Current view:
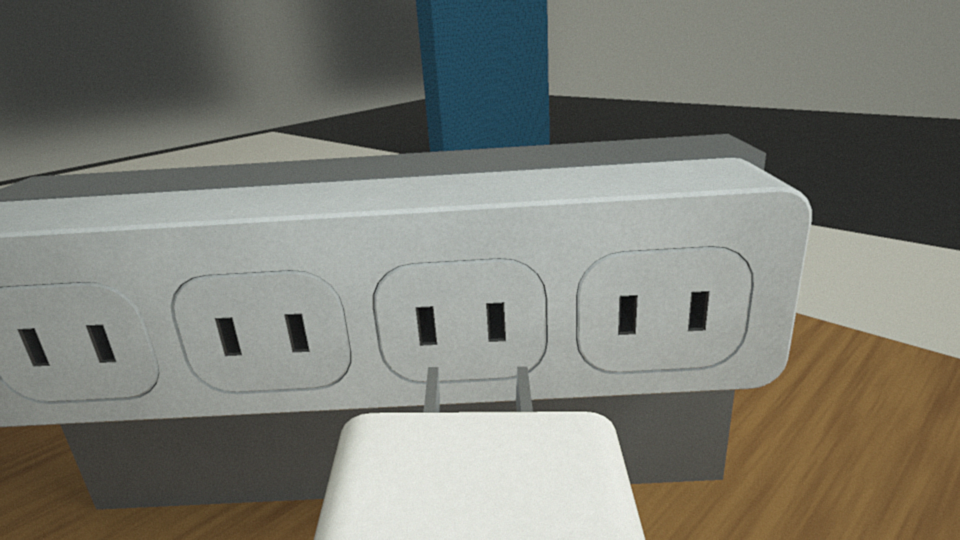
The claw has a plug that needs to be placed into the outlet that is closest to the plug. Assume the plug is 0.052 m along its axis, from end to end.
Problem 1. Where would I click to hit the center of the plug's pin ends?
(477, 381)
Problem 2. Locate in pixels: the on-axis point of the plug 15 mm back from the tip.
(478, 462)
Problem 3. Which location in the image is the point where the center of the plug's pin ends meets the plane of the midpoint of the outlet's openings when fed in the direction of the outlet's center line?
(478, 310)
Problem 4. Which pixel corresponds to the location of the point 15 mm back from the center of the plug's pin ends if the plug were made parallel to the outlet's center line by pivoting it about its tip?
(477, 451)
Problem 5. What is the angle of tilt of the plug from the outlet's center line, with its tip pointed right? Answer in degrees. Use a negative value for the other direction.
-1
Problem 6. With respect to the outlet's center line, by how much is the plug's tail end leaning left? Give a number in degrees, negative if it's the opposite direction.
-1
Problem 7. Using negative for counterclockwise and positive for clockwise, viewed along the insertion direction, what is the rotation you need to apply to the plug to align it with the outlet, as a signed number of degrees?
-3°
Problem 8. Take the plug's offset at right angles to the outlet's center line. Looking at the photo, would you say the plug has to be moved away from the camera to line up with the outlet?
Yes
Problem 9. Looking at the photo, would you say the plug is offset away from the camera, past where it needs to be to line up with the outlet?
No
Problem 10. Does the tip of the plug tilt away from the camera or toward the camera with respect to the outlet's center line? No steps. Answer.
Toward
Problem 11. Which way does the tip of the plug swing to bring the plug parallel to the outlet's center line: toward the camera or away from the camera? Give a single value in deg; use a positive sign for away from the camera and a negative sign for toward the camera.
7
